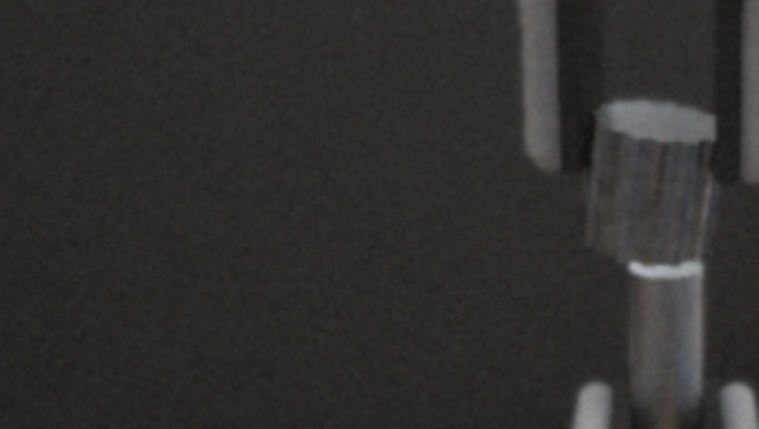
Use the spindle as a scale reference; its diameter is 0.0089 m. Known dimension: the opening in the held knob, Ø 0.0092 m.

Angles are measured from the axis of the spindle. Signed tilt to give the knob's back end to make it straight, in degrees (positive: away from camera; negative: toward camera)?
+6°

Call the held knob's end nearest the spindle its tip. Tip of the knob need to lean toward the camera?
Yes

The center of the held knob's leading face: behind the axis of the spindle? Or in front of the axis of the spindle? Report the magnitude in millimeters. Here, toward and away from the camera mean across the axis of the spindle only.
In front, 5.5 mm

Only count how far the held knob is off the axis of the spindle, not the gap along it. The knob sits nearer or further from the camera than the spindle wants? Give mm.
Nearer, 5.5 mm.

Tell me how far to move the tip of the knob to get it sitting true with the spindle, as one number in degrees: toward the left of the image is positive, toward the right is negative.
-7°

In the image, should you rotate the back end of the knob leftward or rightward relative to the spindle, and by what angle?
Leftward, 7°

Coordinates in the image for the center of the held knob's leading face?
(645, 238)

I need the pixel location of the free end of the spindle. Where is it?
(665, 266)

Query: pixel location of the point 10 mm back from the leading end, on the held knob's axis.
(655, 158)

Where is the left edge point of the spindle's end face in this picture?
(629, 266)

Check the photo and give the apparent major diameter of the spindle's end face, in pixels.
72 px

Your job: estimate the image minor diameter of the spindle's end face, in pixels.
23 px

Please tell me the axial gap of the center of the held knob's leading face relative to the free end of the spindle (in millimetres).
5.2 mm

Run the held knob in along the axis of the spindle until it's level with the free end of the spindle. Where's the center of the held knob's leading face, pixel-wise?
(645, 281)

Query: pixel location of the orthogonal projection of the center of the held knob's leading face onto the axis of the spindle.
(665, 225)

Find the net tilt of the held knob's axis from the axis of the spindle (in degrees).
9 deg
